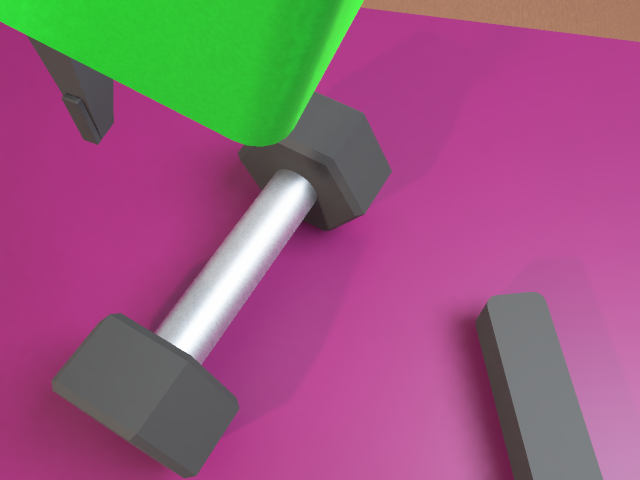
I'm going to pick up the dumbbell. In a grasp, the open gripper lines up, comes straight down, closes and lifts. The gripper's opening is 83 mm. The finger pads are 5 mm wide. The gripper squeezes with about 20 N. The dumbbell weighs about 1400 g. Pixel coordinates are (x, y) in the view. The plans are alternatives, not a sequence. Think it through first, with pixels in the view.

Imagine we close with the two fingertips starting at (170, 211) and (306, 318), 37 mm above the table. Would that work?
Way in: clear.
The fingers overlap it by 6 mm from their tips.
They meet a corner or a slope.
That's too steep for friction to hold.
Answer: No.

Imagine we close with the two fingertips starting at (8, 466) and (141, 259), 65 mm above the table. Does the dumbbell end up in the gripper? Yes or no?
Way in: clear.
Between the pads: nothing. They close 2 mm short of it.
Answer: No
